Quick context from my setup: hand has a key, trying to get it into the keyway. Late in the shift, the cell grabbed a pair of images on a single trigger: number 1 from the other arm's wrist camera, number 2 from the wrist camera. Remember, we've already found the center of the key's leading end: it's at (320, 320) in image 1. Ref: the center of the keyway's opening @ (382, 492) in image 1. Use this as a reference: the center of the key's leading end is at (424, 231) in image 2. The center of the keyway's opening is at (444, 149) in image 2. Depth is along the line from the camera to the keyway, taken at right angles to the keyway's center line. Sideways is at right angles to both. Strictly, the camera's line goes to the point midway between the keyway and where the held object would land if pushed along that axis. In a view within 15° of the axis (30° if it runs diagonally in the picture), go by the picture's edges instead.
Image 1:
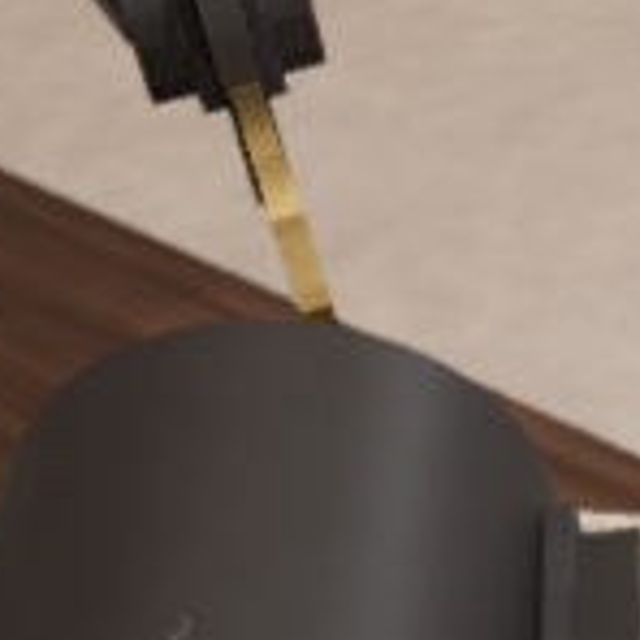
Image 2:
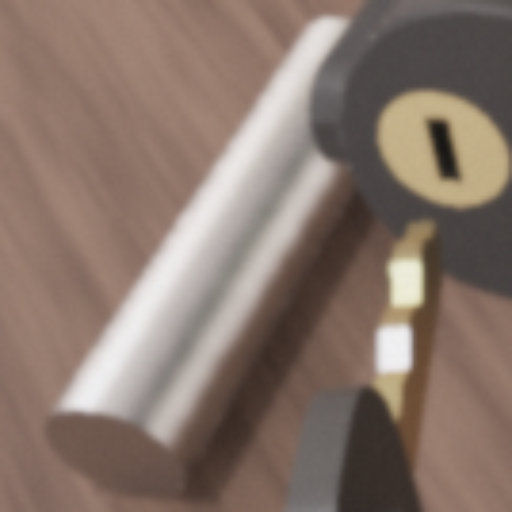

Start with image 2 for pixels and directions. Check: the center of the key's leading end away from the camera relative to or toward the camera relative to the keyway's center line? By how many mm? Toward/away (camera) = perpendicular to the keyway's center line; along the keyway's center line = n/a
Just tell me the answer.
toward, 5.0 mm
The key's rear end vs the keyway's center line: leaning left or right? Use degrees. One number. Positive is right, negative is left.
+13
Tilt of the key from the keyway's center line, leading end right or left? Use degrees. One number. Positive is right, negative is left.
-13
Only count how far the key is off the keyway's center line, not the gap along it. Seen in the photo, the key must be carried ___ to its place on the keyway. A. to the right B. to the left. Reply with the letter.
B
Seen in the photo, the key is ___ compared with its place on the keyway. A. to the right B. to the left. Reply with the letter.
A
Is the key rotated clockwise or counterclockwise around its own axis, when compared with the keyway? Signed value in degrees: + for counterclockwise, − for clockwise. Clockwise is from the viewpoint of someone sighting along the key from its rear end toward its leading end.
+1
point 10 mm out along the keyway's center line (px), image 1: (392, 396)
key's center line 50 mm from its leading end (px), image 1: (219, 15)
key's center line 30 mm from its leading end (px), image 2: (388, 453)
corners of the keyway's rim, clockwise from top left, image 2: (423, 116), (448, 118), (463, 182), (439, 180)
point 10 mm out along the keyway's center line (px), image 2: (405, 206)
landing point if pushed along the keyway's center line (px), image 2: (489, 133)
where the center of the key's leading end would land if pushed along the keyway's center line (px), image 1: (295, 477)
